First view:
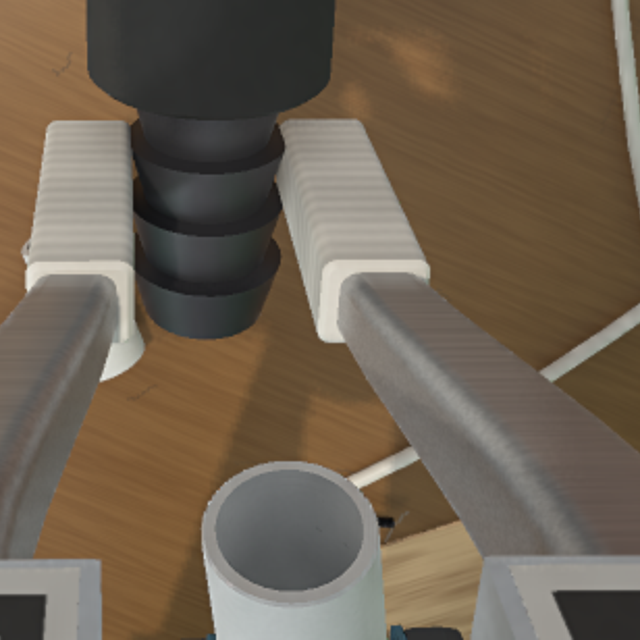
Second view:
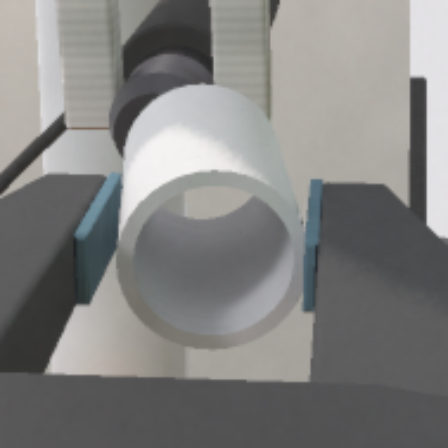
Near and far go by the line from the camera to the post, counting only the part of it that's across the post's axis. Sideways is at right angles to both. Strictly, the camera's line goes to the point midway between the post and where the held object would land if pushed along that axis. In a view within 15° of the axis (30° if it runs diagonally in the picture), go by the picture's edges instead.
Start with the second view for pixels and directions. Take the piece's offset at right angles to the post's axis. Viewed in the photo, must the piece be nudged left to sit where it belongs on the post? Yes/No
Yes
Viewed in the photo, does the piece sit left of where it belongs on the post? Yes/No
No
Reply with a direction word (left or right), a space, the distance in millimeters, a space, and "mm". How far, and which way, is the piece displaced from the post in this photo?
right 7.0 mm
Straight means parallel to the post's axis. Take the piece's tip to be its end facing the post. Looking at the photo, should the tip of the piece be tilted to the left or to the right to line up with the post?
To the right.
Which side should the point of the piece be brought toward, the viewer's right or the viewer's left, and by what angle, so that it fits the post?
The viewer's right, 7°
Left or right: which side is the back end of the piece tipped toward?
Right
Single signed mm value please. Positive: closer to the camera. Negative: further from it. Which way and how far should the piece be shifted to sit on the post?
-7.8
